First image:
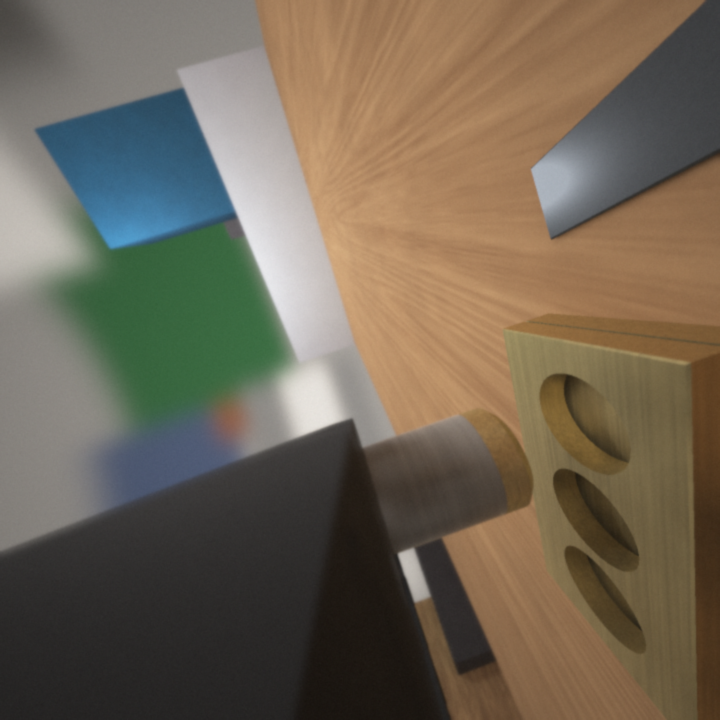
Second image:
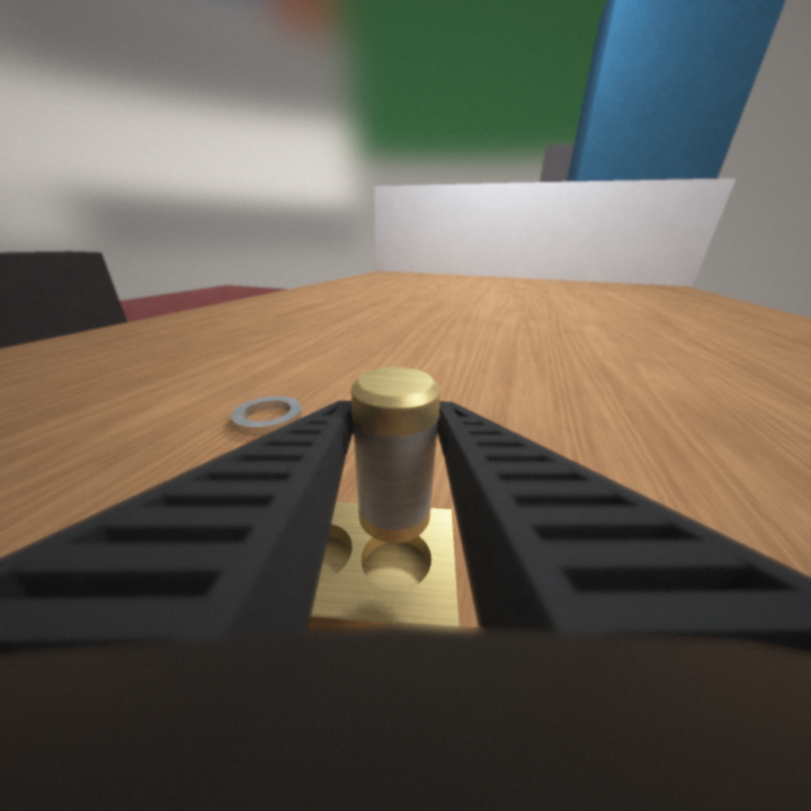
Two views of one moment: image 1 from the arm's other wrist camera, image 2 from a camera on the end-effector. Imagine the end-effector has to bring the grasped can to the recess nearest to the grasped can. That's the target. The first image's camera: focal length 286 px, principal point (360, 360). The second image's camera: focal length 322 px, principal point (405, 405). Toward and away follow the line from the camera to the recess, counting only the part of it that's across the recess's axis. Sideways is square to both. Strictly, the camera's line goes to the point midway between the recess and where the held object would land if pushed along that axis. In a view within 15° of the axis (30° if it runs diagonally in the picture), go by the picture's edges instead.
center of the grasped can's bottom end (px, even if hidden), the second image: (394, 517)
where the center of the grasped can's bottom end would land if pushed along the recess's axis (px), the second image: (394, 557)
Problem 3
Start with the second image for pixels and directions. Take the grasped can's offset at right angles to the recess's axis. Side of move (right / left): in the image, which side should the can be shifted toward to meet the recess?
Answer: Right
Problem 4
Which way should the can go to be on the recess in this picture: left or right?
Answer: right
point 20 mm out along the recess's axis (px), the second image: (397, 515)
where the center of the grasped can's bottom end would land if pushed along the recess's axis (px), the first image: (579, 425)
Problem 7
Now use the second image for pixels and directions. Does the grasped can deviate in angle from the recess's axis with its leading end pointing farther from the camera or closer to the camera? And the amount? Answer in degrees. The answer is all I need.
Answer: 0°
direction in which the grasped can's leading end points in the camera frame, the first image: [0.95, -0.31, 0.04]
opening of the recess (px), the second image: (396, 556)
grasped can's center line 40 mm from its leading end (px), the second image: (395, 408)
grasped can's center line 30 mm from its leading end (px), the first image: (384, 494)
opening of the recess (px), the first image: (577, 422)
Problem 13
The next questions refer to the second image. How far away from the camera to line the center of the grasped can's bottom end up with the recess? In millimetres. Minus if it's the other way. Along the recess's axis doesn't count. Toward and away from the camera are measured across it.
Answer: 0.4
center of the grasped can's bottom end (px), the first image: (504, 452)
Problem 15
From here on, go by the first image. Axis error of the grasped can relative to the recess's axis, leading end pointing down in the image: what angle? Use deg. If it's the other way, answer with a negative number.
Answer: 0
